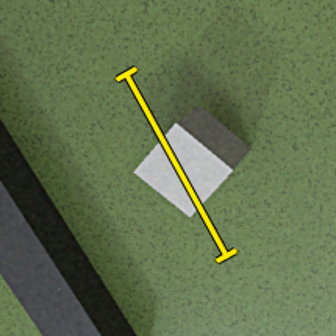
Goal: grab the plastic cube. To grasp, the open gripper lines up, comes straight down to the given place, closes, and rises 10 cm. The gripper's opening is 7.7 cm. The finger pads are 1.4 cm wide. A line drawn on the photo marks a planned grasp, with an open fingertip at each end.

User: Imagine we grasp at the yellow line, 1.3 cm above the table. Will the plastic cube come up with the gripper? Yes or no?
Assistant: Yes
